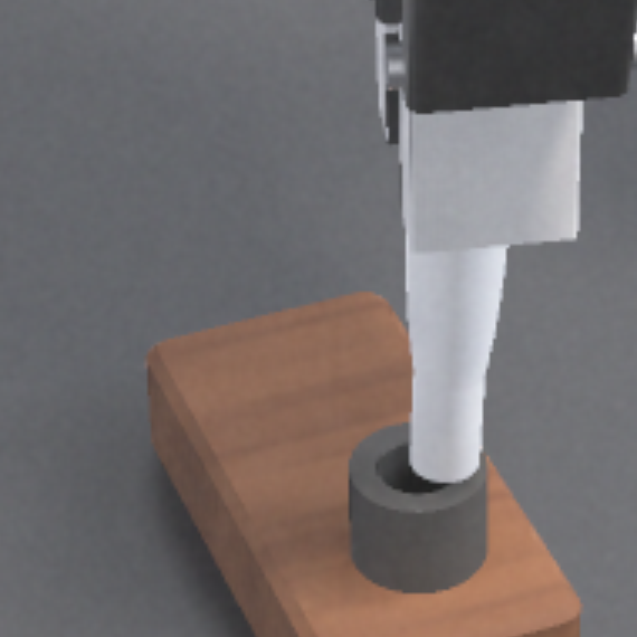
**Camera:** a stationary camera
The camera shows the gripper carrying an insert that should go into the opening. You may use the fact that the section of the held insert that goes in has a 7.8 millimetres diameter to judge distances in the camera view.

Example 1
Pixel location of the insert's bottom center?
[444, 462]
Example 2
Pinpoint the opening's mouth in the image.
[418, 466]
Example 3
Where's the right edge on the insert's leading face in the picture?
[479, 463]
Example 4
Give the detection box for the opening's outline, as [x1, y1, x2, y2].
[378, 440, 458, 492]
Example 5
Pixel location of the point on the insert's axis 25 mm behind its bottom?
[454, 275]
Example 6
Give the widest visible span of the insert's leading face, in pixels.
70 px
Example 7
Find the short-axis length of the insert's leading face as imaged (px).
42 px
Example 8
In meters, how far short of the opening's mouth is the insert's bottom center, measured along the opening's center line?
0.0024 m
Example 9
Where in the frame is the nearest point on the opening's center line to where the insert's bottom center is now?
[418, 450]
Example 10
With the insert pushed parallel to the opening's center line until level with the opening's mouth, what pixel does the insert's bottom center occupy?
[444, 478]
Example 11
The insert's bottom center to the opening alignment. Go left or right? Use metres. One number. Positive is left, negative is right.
0.0029
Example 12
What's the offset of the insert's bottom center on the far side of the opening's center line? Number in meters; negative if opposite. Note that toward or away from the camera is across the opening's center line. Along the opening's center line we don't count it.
-0.0021
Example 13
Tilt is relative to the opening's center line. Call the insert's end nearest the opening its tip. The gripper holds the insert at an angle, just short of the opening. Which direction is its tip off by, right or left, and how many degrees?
Left, 3 degrees
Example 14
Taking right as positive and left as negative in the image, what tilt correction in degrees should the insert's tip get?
3°
